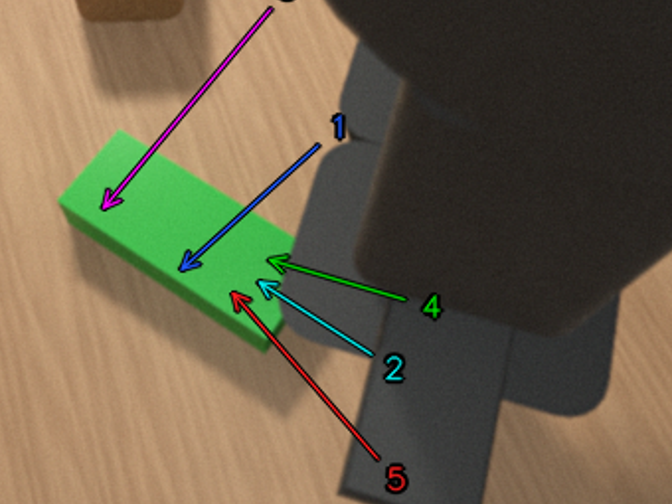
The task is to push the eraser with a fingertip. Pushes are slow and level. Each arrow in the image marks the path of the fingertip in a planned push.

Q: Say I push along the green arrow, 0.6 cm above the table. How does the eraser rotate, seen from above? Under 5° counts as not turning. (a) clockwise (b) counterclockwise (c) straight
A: c
